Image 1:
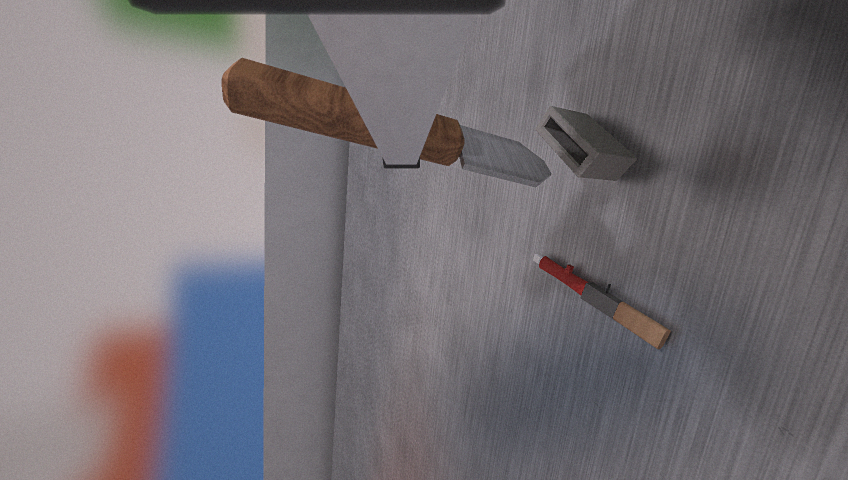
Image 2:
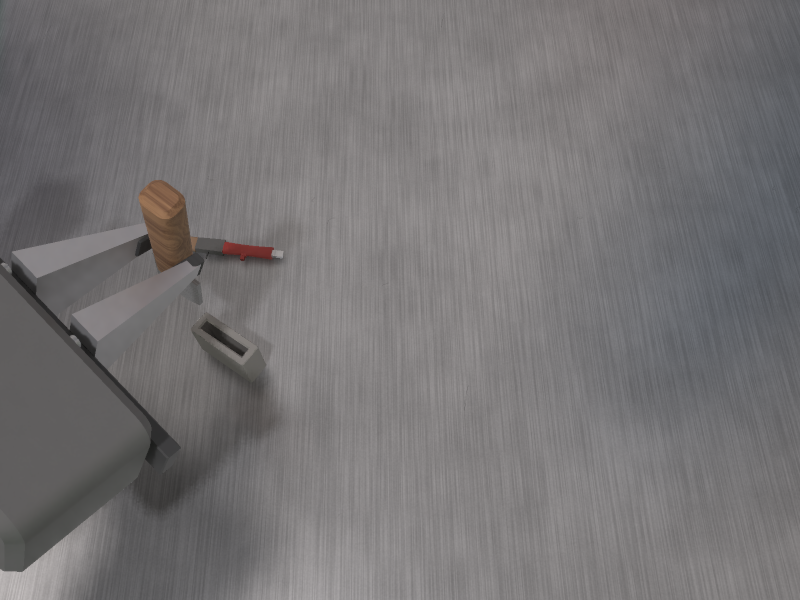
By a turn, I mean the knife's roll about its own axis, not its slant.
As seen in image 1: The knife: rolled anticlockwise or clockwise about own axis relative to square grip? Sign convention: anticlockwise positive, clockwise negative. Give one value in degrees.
9
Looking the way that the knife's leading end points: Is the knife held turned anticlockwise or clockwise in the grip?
anticlockwise
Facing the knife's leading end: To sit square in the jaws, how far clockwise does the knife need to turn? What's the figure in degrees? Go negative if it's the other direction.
-9
